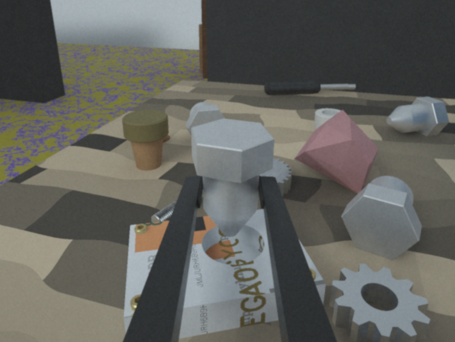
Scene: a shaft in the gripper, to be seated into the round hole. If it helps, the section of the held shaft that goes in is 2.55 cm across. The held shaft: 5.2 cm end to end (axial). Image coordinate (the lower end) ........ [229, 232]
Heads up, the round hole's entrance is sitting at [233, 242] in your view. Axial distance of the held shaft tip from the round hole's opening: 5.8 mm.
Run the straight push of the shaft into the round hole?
Yes. It's lined up and straight, so push it straight in.
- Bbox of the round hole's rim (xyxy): [201, 223, 264, 264]
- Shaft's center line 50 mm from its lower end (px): [231, 136]
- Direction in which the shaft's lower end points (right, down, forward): [-0.01, 0.94, 0.33]
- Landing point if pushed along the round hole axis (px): [229, 242]
